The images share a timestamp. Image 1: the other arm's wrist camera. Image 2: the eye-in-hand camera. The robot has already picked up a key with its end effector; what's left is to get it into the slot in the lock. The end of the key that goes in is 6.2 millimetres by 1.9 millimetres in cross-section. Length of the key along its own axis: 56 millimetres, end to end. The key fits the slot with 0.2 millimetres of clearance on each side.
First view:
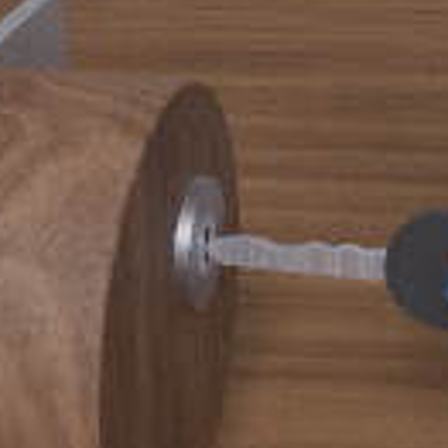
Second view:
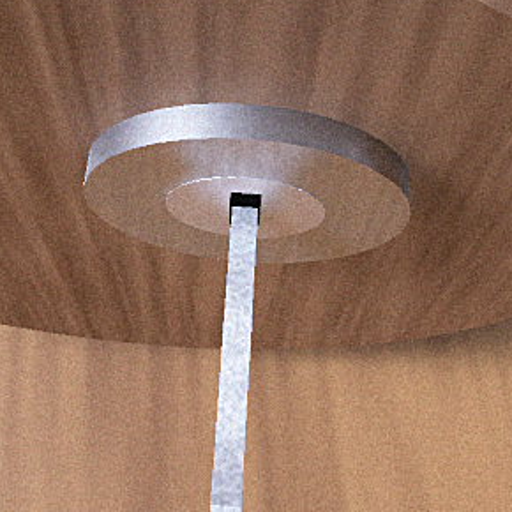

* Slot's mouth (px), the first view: [206, 244]
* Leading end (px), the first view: [207, 245]
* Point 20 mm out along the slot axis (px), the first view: [313, 255]
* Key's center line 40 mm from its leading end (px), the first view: [423, 267]
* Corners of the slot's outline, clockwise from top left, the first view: [208, 225], [209, 257], [205, 263], [204, 231]
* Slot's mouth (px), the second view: [245, 209]
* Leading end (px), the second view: [244, 211]
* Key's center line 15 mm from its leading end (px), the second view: [230, 427]
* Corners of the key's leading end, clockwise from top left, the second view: [232, 206], [257, 208], [256, 217], [232, 215]
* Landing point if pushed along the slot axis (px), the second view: [244, 209]
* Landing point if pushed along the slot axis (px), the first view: [206, 245]
